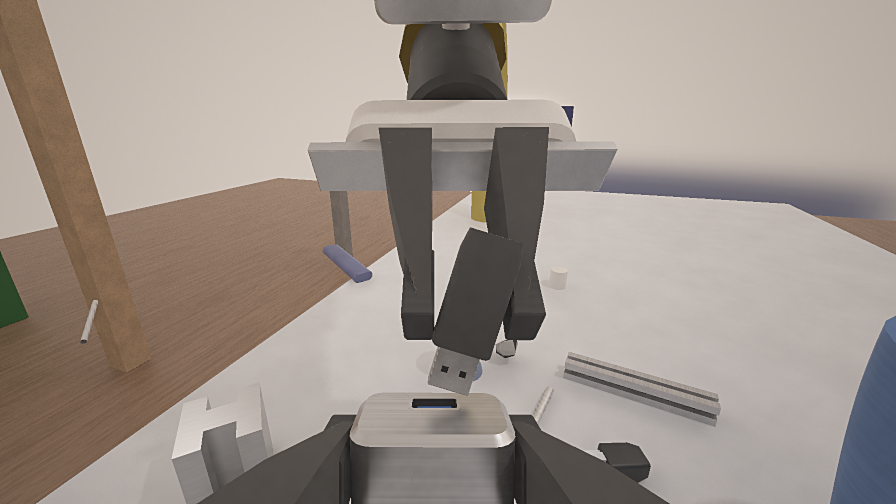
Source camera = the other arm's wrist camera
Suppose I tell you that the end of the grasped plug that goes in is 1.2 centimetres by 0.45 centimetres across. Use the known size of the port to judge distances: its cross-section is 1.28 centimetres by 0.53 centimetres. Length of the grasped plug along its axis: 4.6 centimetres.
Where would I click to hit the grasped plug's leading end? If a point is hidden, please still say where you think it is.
(447, 386)

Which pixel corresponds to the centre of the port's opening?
(434, 403)

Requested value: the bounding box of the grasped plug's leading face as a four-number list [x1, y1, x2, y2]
[427, 377, 468, 396]

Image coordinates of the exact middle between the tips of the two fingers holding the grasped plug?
(471, 328)

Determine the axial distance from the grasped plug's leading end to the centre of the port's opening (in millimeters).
4.4 mm

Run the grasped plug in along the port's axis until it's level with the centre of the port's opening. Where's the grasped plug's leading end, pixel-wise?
(447, 401)

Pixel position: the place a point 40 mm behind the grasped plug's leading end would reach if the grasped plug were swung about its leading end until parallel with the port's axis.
(447, 248)

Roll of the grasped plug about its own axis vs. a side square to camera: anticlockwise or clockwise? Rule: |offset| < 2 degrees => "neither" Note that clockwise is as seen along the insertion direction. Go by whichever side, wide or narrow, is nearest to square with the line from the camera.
anticlockwise

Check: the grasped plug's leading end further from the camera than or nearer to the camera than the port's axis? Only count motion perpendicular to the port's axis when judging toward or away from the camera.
further

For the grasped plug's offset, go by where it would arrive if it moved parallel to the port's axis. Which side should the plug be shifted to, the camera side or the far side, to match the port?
The camera side, 1.0 mm.

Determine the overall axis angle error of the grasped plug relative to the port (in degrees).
17 degrees
